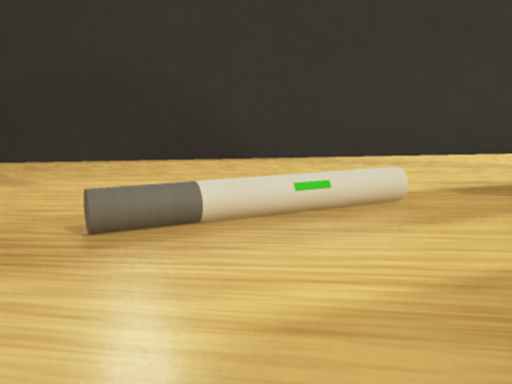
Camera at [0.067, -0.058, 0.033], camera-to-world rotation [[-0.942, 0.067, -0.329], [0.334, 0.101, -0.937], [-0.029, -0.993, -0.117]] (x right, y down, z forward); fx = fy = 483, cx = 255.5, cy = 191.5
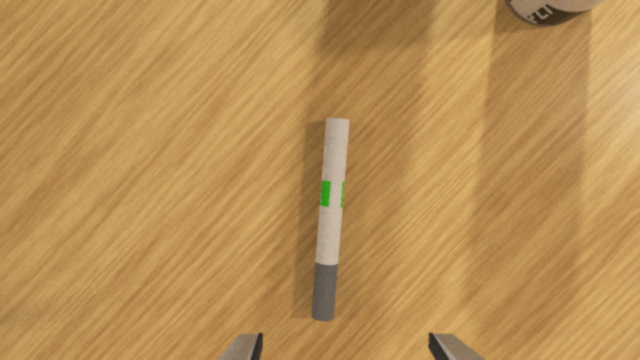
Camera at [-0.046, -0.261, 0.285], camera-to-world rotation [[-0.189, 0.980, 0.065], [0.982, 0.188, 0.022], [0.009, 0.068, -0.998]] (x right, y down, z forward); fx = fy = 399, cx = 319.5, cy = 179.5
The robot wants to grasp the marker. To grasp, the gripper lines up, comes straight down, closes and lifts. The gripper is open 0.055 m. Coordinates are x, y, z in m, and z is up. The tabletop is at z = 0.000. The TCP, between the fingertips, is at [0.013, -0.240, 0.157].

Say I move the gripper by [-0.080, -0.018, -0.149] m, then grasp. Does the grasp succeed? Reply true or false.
true

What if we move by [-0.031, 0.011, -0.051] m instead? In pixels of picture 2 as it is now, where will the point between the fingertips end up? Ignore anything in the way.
[375, 228]

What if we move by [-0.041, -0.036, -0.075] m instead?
[281, 182]

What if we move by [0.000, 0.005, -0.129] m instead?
[338, 249]

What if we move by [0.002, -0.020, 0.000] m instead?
[285, 335]
